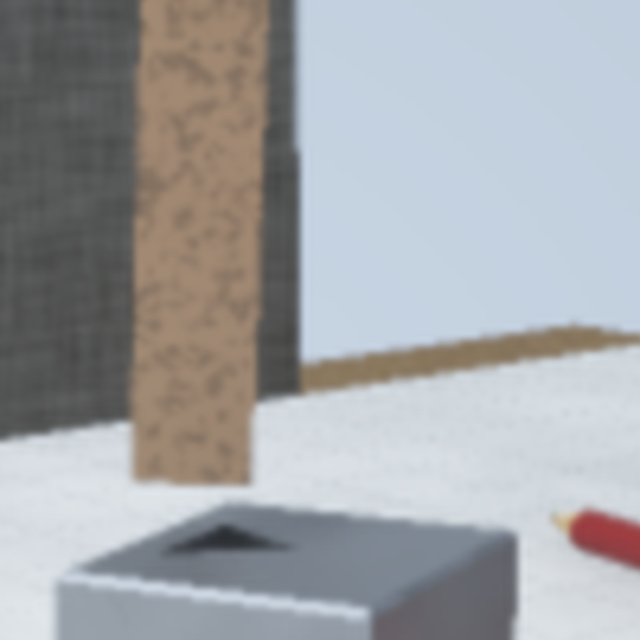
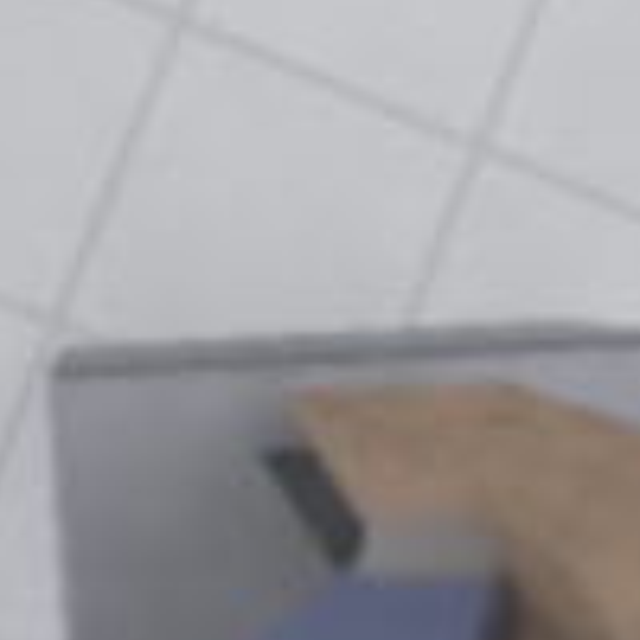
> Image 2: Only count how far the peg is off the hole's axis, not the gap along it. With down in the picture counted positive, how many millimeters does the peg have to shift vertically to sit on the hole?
4.6 mm
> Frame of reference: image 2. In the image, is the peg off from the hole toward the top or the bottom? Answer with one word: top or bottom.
top
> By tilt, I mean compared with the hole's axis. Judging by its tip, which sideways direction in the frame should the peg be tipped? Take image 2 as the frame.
Right
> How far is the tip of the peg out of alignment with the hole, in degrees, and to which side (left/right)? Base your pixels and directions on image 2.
3 degrees, left
